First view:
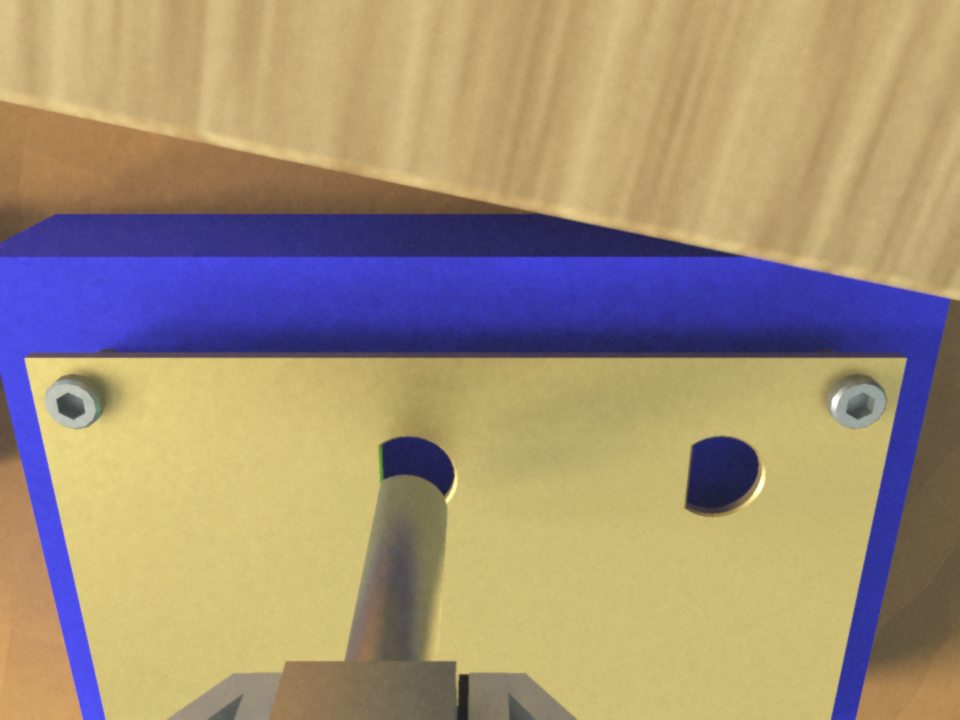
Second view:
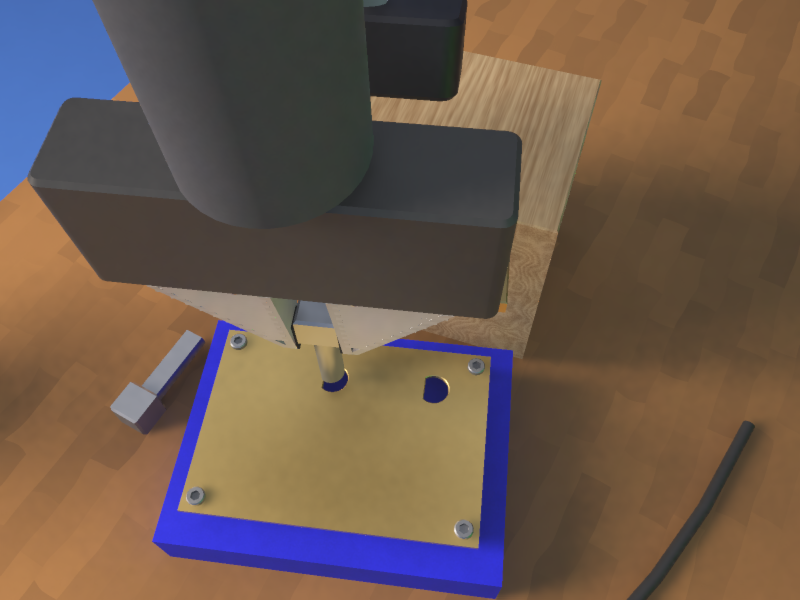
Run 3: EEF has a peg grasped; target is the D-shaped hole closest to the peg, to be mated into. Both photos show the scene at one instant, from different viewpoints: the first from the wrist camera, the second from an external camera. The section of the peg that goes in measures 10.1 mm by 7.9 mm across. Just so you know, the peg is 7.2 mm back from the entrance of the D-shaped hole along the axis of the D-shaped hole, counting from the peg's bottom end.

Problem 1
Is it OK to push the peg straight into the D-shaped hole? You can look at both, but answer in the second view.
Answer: Yes. It's lined up and straight, so guide it straight in.
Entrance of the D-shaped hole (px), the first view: (410, 477)
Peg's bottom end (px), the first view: (406, 511)
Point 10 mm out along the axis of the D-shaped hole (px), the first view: (403, 520)
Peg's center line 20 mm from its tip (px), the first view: (390, 621)
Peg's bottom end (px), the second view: (331, 370)
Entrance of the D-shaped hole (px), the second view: (333, 378)
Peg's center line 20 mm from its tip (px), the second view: (326, 346)
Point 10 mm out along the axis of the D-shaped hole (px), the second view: (331, 366)
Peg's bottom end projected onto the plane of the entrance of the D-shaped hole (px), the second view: (333, 379)
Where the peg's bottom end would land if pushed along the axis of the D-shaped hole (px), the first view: (410, 480)
